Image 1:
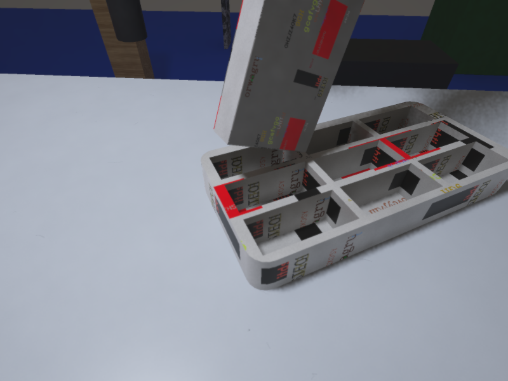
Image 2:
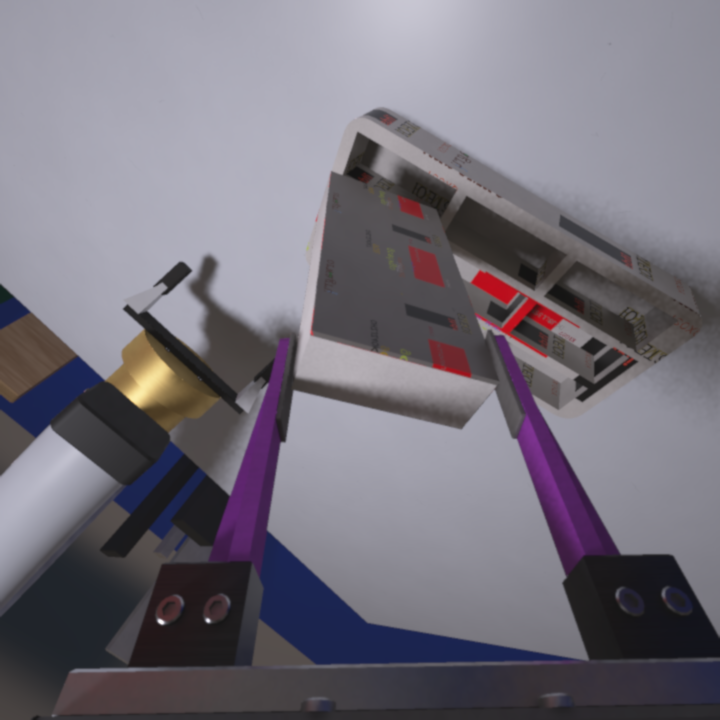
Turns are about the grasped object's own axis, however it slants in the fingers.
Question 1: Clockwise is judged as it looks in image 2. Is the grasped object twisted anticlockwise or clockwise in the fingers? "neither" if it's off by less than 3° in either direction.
clockwise
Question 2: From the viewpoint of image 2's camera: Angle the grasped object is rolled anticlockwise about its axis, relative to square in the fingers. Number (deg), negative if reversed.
-20.5
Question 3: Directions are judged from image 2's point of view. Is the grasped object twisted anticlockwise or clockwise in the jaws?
clockwise
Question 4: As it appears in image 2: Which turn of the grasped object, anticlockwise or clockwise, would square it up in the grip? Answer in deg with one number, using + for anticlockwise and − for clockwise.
20.5
